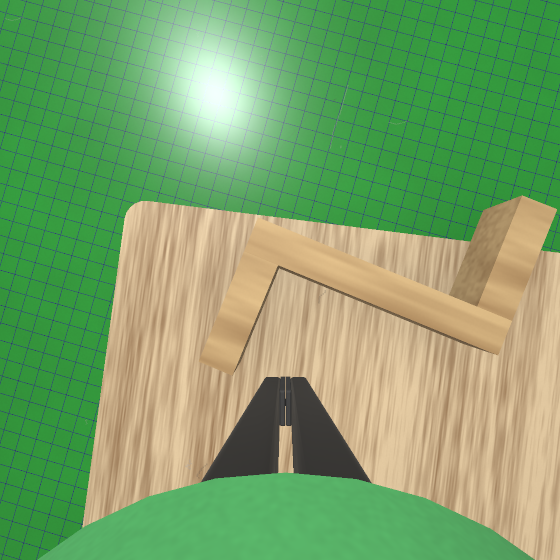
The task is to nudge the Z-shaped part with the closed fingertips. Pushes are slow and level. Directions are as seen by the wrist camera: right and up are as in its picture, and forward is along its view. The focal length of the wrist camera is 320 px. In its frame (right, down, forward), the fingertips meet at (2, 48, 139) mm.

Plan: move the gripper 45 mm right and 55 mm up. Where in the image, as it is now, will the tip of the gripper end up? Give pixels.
(388, 263)

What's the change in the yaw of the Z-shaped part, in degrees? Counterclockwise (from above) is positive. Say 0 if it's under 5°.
0
